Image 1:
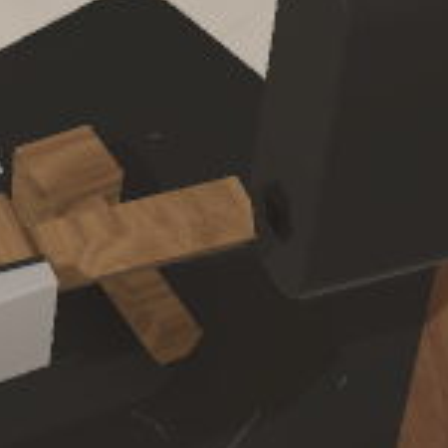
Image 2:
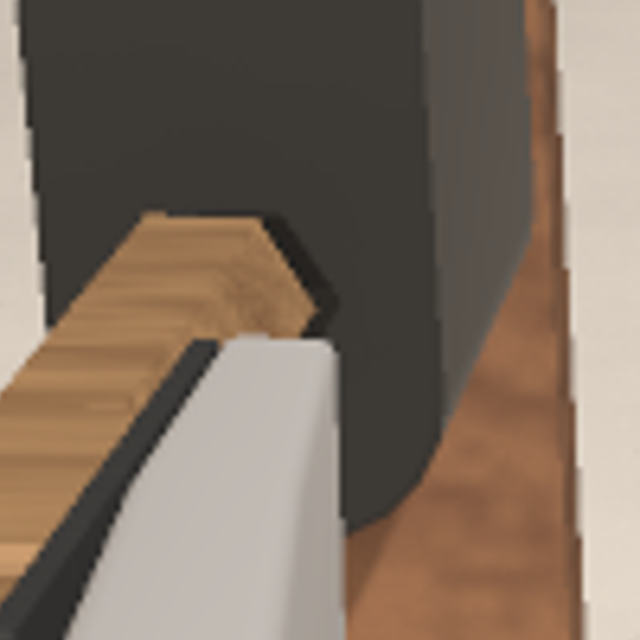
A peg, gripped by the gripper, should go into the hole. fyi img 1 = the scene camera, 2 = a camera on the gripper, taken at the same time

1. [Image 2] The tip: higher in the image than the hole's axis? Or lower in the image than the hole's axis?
higher
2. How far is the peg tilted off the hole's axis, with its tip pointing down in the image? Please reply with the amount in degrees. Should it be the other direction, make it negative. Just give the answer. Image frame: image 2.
-1
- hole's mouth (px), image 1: (277, 209)
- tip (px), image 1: (240, 210)
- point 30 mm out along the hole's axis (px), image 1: (120, 247)
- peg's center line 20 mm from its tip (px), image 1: (134, 237)
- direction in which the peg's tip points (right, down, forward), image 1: [0.93, -0.25, 0.25]
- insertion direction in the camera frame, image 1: [0.93, -0.25, 0.26]
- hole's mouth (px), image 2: (234, 303)
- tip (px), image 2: (205, 306)
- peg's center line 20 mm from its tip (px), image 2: (122, 425)
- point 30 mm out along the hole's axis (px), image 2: (112, 476)
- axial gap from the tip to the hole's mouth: 7.6 mm
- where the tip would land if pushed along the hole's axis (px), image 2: (233, 268)
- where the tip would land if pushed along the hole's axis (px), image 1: (279, 201)
